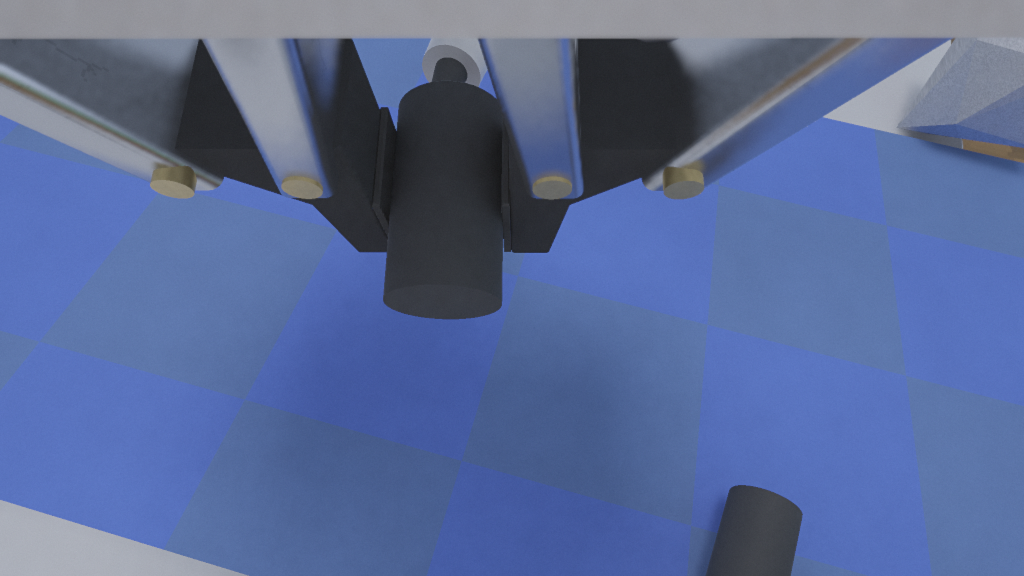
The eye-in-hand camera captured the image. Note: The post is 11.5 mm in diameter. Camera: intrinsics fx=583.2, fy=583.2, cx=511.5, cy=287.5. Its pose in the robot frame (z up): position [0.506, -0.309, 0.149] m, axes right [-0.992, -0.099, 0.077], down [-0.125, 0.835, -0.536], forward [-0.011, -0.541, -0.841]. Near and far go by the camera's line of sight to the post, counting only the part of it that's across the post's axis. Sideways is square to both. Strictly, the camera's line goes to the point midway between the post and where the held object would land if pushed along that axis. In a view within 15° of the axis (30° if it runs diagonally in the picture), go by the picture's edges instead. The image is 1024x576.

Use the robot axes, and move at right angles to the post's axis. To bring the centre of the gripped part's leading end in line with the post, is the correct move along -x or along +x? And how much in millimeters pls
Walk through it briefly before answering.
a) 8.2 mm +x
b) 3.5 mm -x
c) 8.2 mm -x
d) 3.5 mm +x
Move right ≈ -2.8 mm, along [-0.93, 0.13, -0.34]
Move to the far side ≈ 2.6 mm, along [0.34, -0.05, -0.94]
x: -2.8 × -0.93 + 2.6 × 0.34 = 3.5 mm
So: d
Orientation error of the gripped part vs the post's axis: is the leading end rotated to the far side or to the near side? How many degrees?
9 degrees to the near side
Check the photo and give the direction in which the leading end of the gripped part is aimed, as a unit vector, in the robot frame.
[0.11, -0.96, 0.24]
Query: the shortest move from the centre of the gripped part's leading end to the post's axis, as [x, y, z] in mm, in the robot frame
[3.5, -0.5, -1.5]
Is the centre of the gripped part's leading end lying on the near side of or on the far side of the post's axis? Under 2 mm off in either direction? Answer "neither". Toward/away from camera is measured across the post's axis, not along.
near side
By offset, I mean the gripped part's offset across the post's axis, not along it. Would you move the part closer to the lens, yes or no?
No
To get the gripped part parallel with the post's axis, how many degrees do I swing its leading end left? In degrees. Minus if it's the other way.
-18
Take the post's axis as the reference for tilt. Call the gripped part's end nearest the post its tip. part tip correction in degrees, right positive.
18
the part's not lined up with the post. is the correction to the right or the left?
to the left
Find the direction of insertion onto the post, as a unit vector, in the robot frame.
[-0.13, -0.99, 0.00]
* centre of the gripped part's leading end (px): x=451, y=113
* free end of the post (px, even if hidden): x=437, y=101
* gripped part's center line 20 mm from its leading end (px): x=446, y=230
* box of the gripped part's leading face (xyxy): [398, 79, 504, 142]
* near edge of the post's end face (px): x=440, y=94
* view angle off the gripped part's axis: 55 degrees
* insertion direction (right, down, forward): [0.23, -0.81, 0.54]
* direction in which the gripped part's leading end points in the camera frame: [0.01, -0.95, 0.32]
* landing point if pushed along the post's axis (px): x=458, y=98
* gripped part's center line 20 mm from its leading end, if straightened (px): x=410, y=207
